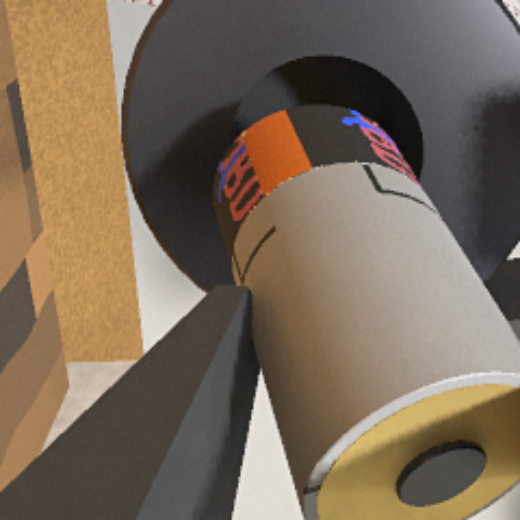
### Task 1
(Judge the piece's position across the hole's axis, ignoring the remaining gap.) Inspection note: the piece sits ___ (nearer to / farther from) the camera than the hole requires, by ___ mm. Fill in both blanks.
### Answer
Farther from, 3 mm
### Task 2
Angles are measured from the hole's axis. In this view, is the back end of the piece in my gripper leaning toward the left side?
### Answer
No
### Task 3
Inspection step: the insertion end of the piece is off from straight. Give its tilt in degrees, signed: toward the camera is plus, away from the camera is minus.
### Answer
19°
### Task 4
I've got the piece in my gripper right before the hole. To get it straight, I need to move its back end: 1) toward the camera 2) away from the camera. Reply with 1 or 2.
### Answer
1
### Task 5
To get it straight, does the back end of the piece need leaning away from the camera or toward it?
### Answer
Toward the camera
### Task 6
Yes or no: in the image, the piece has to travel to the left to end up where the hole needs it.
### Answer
No
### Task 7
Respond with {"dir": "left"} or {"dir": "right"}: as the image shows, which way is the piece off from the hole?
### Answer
{"dir": "left"}
